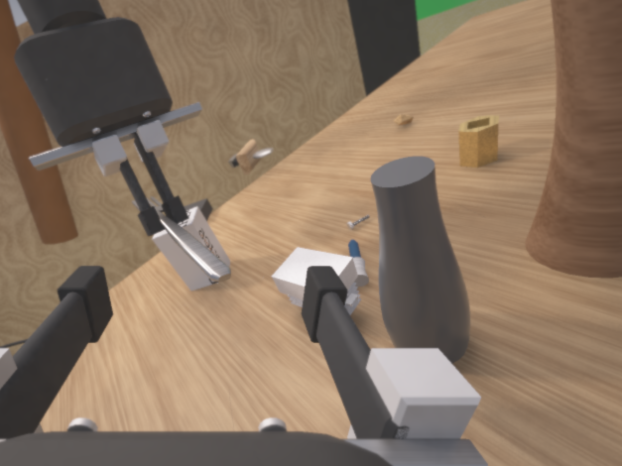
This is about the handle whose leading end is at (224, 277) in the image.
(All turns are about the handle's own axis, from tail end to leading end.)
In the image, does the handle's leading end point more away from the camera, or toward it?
Toward
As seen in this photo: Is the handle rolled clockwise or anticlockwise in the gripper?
Clockwise
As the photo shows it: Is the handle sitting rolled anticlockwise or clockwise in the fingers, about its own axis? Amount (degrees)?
9.7 degrees clockwise
